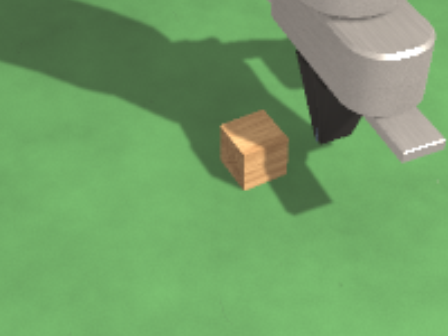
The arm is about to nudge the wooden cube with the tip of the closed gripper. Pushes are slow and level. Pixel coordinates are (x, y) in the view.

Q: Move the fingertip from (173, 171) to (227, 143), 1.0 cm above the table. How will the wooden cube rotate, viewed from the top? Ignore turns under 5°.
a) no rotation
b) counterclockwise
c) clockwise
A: c
